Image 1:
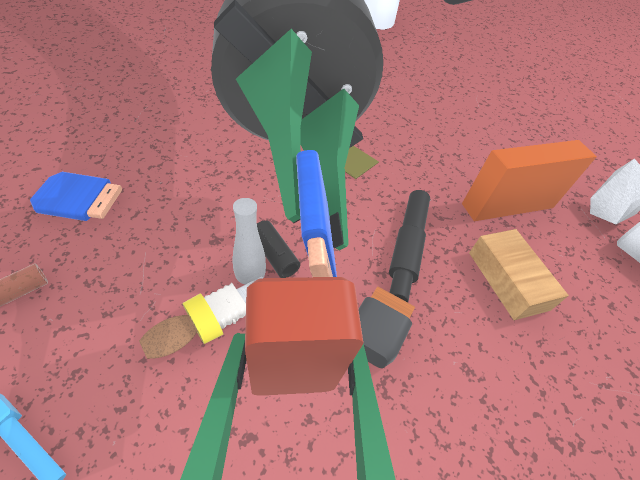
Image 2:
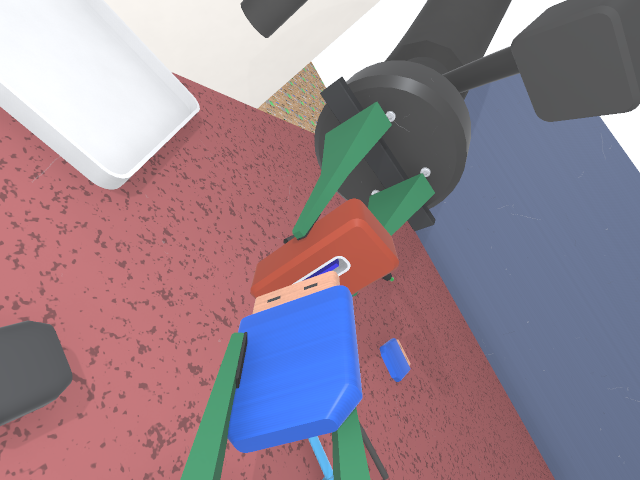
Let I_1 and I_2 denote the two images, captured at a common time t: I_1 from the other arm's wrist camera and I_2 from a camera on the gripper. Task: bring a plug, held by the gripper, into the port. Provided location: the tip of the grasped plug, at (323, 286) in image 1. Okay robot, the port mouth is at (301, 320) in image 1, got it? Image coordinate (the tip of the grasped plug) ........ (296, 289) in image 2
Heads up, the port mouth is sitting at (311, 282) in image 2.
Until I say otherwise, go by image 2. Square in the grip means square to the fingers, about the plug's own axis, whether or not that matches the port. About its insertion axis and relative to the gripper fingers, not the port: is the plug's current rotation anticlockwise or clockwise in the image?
anticlockwise

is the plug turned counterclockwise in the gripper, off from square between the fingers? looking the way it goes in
yes

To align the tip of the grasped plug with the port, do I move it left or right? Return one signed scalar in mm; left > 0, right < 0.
-5.0

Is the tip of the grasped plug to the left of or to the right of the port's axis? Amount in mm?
5.0 mm left
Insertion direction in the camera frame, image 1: [0.07, 0.83, -0.55]
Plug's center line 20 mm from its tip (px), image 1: (318, 234)
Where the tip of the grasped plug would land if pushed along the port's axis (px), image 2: (298, 268)

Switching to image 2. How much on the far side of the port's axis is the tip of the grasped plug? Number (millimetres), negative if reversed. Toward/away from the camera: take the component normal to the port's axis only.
-5.7
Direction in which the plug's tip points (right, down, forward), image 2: [0.02, -0.54, 0.84]
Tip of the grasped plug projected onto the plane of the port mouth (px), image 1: (327, 318)
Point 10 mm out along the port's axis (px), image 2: (311, 301)

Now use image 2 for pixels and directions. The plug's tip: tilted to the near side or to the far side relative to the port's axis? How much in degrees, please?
0 deg
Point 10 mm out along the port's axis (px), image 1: (300, 289)

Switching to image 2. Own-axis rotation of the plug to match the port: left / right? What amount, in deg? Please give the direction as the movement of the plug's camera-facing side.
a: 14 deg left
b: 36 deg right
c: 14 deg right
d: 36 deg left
a

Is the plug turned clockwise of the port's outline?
Yes.
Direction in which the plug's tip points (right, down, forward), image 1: [0.07, 0.83, -0.55]

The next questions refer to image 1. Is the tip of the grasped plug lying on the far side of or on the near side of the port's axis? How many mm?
0.8 mm to the far side

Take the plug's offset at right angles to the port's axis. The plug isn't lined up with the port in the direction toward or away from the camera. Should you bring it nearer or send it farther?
Nearer
